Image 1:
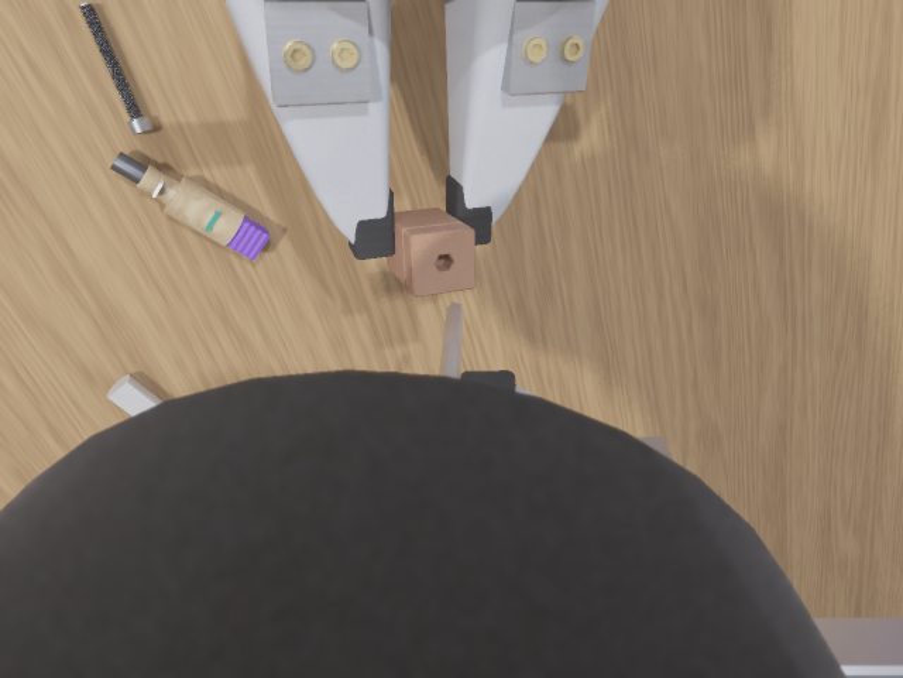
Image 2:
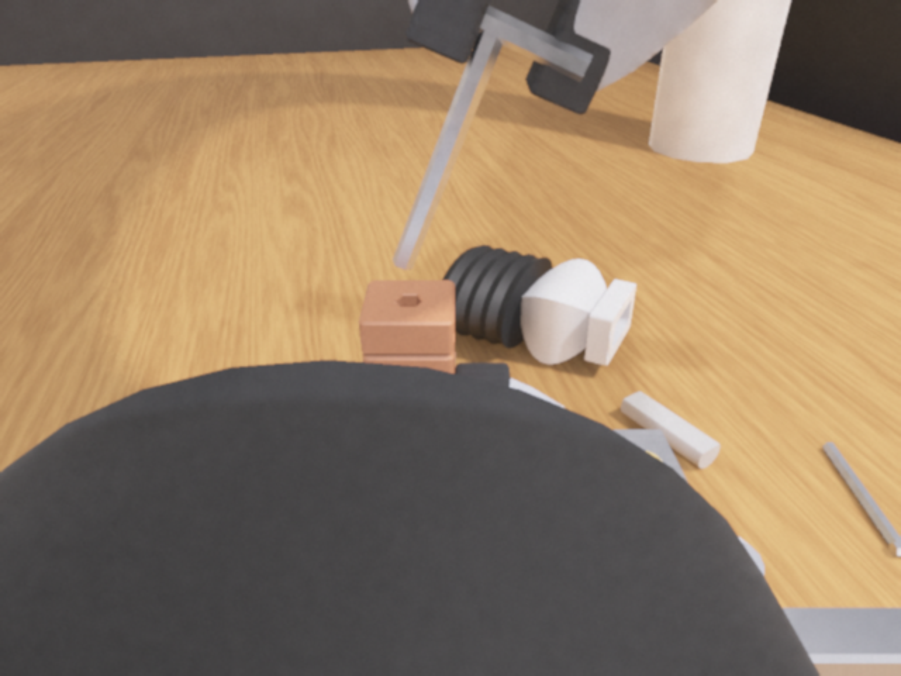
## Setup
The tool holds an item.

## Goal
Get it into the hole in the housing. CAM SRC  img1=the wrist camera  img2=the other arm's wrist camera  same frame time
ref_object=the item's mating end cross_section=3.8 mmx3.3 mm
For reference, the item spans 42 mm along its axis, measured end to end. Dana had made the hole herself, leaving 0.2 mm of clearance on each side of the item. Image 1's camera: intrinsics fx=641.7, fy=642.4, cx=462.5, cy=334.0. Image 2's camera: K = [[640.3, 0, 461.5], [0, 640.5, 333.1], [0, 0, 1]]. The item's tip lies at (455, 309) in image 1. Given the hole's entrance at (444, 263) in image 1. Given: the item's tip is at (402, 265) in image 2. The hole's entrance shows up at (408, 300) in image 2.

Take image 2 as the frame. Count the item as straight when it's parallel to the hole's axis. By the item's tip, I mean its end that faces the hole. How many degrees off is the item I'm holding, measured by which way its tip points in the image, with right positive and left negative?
-21.8°

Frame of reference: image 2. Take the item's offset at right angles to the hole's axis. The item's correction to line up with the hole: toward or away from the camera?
Toward

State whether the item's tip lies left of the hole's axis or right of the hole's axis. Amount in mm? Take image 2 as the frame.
left, 0.8 mm

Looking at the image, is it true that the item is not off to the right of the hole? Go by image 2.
Yes

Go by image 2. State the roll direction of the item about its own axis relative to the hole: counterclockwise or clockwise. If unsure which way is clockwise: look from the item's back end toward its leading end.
clockwise

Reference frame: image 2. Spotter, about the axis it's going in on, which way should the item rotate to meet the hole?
Counterclockwise
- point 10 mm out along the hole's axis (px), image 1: (460, 276)
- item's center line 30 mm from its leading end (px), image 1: (449, 371)
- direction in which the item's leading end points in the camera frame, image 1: [0.02, -0.40, 0.91]
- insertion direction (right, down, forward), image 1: [-0.35, -0.37, 0.86]
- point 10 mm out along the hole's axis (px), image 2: (405, 242)
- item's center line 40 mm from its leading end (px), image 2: (495, 27)
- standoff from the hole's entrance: 0.7 mm
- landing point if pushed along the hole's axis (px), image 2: (402, 269)
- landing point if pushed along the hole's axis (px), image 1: (454, 308)

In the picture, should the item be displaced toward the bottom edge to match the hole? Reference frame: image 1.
No

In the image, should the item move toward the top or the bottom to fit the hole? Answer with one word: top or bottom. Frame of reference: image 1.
top
